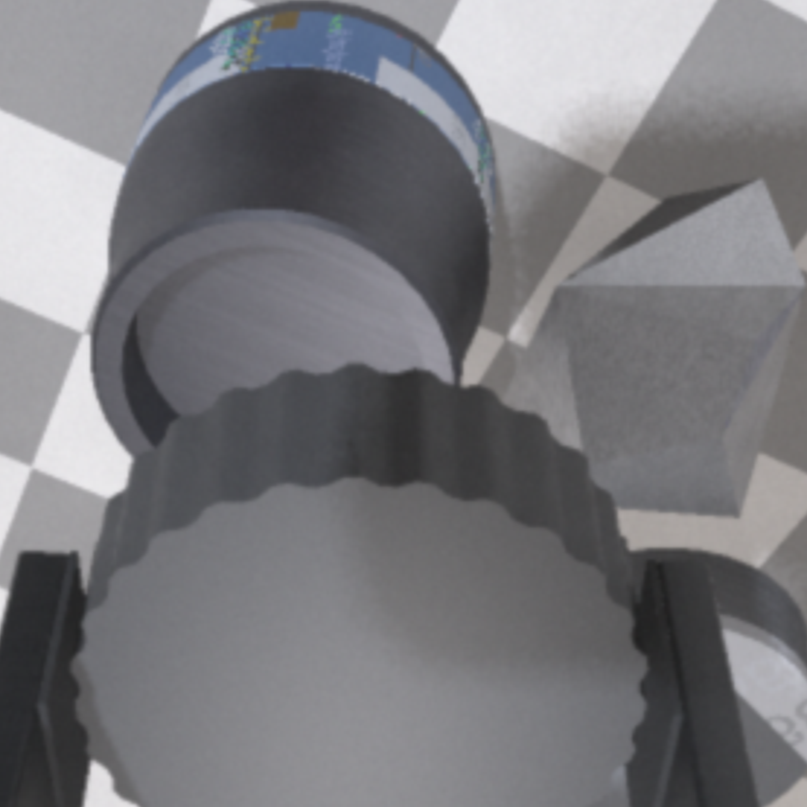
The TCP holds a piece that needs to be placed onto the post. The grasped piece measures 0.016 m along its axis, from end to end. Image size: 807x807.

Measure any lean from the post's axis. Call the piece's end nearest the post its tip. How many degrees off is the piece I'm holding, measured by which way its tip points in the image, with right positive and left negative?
-4°
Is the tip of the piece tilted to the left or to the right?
The tip is tilted to the left.
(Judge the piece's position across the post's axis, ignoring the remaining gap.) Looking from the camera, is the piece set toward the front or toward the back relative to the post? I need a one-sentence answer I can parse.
It is set toward the front.
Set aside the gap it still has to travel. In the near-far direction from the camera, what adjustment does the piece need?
Move it farther from the camera.
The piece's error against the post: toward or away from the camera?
Toward
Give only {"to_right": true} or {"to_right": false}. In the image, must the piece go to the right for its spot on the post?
{"to_right": false}
